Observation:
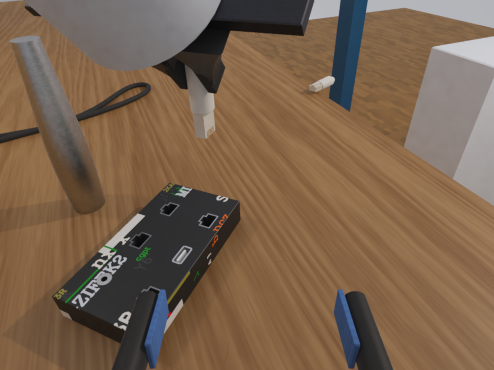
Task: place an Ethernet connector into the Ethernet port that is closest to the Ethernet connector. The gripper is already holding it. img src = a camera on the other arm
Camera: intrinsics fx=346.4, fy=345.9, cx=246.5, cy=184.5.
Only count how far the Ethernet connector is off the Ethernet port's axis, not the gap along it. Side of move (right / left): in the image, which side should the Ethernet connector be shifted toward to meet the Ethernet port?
Left
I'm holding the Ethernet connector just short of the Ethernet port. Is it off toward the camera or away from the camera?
It's off toward the camera.
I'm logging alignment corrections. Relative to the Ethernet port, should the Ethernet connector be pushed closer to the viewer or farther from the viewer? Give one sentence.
It should be pushed farther from the viewer.
